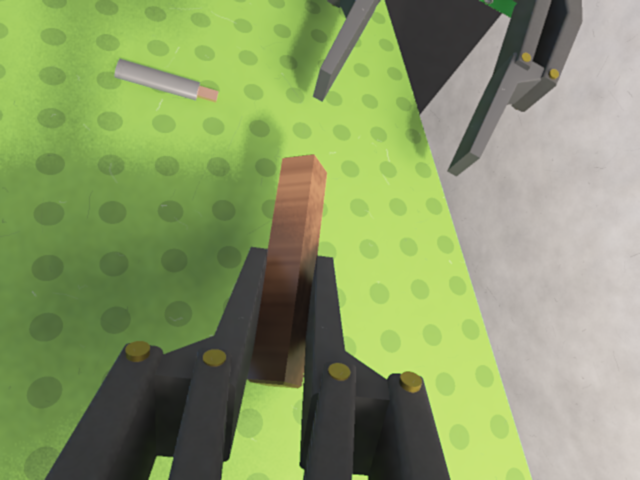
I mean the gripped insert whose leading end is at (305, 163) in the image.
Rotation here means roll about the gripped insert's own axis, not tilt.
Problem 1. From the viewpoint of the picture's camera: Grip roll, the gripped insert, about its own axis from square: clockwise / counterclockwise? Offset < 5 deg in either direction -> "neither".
counterclockwise

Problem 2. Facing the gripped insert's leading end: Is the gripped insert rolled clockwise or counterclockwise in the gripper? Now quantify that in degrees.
27 deg clockwise

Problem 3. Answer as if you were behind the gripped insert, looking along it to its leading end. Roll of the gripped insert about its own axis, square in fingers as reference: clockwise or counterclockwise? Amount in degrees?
27 deg counterclockwise

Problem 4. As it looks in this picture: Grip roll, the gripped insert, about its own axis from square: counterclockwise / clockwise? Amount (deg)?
27 deg counterclockwise
